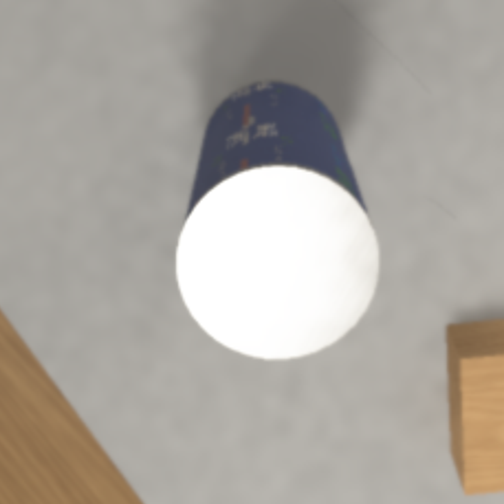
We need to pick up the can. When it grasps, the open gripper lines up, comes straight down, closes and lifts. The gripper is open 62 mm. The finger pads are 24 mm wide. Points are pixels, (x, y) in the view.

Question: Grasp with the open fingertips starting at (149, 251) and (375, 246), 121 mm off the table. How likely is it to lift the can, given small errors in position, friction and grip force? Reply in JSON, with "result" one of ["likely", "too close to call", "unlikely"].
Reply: {"result": "too close to call"}
